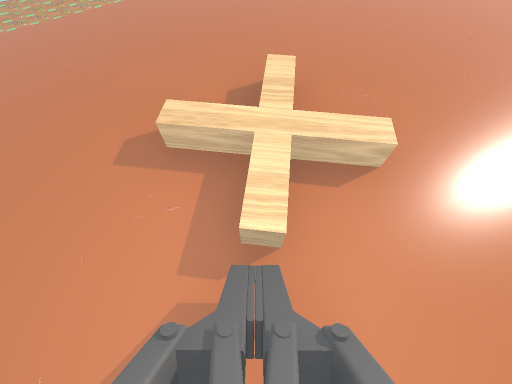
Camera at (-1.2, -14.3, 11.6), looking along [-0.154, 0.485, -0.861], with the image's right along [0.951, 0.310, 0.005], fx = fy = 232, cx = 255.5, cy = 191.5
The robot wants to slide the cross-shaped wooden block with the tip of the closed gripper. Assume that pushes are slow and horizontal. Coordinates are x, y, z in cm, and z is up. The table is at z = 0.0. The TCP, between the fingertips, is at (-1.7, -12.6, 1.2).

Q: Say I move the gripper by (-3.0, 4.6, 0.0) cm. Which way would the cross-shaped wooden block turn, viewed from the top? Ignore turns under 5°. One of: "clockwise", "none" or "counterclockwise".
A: clockwise

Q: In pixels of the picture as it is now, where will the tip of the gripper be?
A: (228, 178)

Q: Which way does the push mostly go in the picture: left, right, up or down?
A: up
